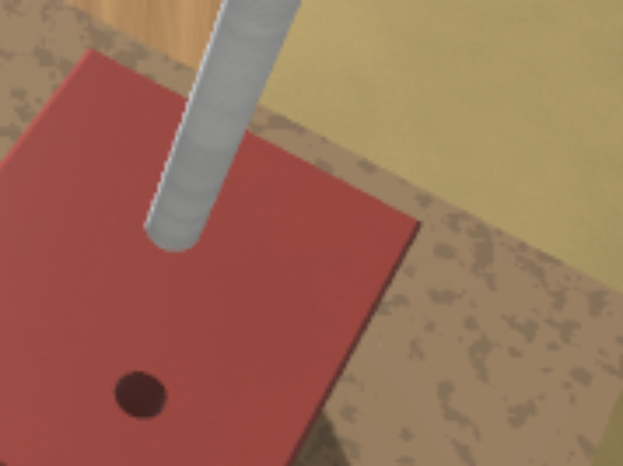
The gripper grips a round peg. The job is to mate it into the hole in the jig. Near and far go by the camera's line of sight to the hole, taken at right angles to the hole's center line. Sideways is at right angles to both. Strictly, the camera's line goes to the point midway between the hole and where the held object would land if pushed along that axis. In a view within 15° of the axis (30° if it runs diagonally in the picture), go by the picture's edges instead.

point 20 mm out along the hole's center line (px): [196, 293]
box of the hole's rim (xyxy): [114, 371, 167, 418]
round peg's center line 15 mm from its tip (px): [212, 128]
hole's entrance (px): [140, 395]
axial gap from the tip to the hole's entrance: 13 mm
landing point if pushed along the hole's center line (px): [140, 299]

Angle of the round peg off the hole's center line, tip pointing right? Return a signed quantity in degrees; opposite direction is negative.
3

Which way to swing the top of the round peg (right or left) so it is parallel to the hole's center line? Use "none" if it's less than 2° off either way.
right

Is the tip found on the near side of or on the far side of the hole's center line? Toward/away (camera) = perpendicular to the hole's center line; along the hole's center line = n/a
far side
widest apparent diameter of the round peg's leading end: 55 px
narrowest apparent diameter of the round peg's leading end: 45 px
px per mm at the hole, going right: 8.4
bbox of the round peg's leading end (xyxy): [145, 205, 200, 251]
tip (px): [173, 228]
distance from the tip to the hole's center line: 14 mm
